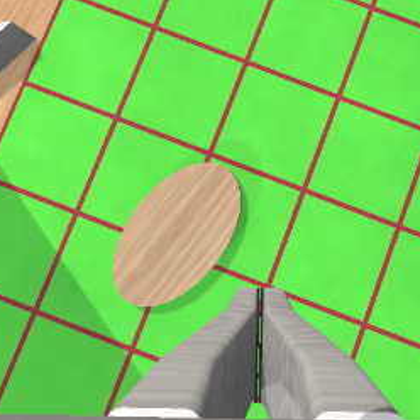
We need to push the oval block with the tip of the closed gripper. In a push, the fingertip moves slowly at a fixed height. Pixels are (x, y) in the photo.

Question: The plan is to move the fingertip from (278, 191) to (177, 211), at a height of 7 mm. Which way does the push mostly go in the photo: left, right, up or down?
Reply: left

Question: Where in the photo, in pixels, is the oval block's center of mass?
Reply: (179, 232)

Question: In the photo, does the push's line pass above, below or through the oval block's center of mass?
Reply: Above it

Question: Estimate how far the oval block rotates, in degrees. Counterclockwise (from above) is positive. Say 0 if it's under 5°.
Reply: 14
